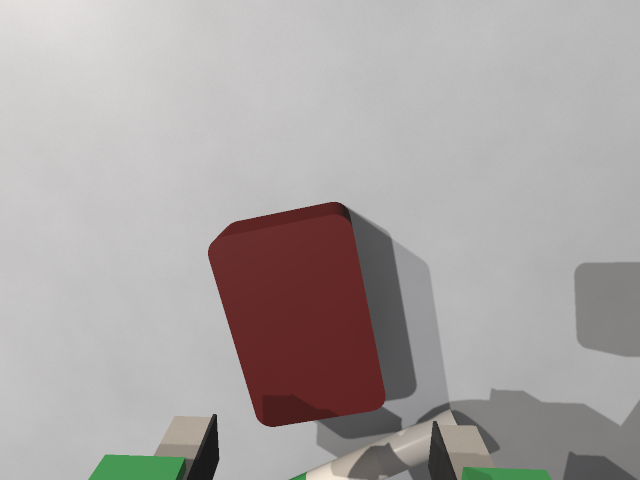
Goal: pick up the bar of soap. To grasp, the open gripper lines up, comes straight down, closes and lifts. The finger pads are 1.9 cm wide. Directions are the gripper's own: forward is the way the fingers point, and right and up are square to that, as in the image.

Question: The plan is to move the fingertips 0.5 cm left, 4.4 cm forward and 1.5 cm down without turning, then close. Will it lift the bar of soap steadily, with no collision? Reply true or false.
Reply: true

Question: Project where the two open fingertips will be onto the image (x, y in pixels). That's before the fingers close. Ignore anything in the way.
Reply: (235, 392) and (394, 397)
